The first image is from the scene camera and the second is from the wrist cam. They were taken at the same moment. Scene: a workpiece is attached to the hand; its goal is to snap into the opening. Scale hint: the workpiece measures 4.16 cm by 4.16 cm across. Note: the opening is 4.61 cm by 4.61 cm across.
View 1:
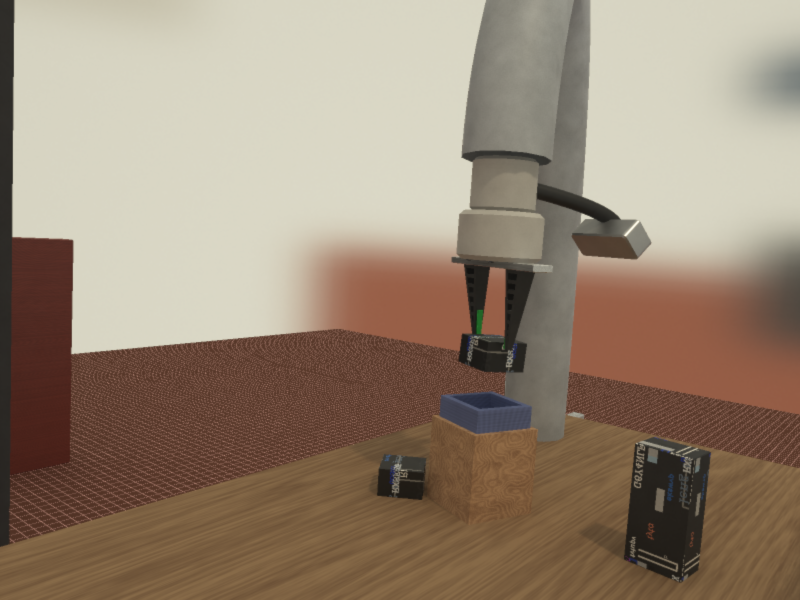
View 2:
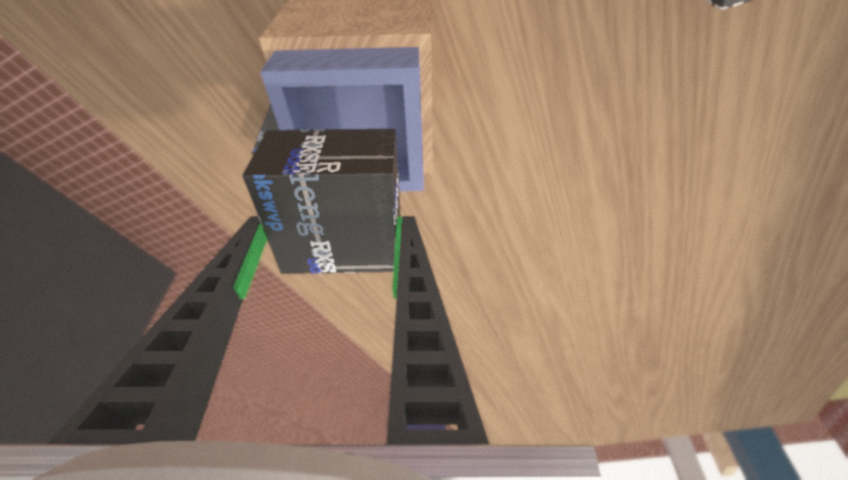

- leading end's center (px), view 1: (490, 367)
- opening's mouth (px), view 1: (485, 400)
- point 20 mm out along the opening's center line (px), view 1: (487, 378)
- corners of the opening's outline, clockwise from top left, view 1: (450, 396), (490, 393), (522, 405), (479, 408)
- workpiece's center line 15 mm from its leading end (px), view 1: (492, 350)
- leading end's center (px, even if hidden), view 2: (341, 180)
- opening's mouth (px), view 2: (352, 138)
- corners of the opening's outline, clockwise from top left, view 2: (281, 87), (403, 84), (409, 181), (310, 183)
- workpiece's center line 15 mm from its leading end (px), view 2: (335, 207)
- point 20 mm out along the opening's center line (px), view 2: (345, 167)
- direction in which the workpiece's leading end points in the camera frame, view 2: [-0.02, -0.69, 0.72]
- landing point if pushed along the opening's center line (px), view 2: (352, 134)
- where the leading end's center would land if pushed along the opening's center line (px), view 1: (487, 400)
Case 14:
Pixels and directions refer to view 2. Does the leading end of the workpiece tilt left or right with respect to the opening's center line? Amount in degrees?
0°
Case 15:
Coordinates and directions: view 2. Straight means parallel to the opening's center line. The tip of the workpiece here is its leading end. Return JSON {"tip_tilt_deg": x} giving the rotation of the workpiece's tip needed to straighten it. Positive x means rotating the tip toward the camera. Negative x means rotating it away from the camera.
{"tip_tilt_deg": 3}
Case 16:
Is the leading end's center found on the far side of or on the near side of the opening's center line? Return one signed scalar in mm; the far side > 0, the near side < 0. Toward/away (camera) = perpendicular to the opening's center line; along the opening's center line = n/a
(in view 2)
-2.0
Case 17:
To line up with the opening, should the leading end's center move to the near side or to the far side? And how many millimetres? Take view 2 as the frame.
2.0 mm to the far side
